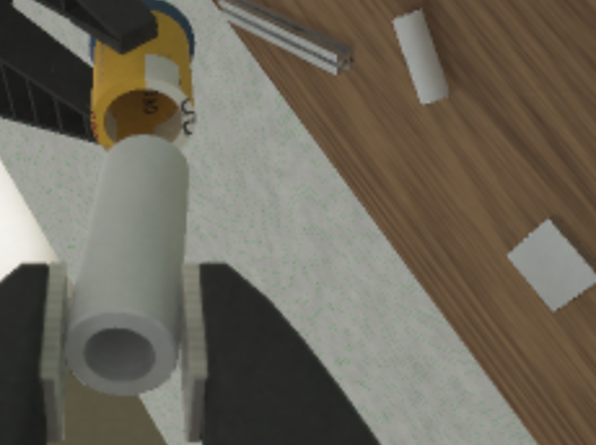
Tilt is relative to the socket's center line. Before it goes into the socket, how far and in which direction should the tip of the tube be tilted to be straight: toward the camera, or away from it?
10° toward the camera

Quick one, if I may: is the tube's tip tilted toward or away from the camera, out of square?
Away

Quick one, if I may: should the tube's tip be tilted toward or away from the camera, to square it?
Toward

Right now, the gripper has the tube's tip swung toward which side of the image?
Right

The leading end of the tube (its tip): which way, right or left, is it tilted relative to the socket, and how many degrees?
Right, 5°

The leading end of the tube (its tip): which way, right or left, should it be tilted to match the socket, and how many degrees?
Left, 5°

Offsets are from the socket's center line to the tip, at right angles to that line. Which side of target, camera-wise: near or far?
Near.

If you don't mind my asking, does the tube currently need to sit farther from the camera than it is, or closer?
farther

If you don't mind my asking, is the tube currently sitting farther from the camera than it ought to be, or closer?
closer
